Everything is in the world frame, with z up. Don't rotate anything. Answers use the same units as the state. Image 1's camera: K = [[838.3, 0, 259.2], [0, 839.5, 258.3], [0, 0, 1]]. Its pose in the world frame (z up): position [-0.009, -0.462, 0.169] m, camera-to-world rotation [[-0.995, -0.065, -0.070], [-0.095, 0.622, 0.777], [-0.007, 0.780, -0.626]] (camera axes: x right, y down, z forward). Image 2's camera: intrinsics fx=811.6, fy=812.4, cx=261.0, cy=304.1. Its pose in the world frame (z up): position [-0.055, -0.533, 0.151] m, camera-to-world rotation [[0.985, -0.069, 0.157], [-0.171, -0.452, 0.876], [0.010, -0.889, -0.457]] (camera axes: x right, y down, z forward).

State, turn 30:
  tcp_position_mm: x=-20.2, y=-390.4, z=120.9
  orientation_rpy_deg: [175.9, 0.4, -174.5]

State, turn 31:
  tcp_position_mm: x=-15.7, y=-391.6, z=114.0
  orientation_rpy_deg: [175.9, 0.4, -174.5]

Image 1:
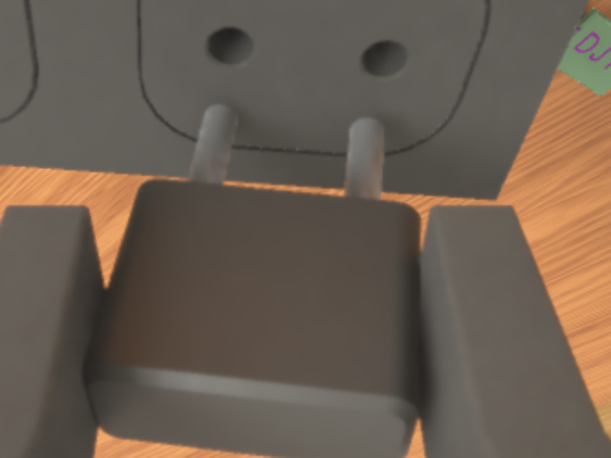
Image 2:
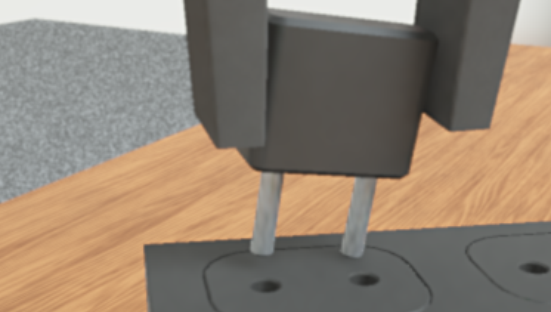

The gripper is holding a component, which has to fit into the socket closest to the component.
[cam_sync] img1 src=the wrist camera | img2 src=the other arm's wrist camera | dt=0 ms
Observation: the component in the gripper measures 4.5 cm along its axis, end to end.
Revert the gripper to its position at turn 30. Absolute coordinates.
x=-20.2, y=-390.4, z=120.9
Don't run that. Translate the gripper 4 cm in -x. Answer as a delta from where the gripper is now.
x=-40.0, y=0.0, z=0.0
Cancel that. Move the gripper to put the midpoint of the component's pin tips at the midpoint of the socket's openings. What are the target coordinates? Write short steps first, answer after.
Now at x=-15.7, y=-391.6, z=114.0
Move by x=-0.5, y=-9.5, z=-1.6
x: -15.7 - 0.5 = -16.2
y: -391.6 - 9.5 = -401.1
z: 114.0 - 1.6 = 112.4
Answer: x=-16.2, y=-401.1, z=112.4
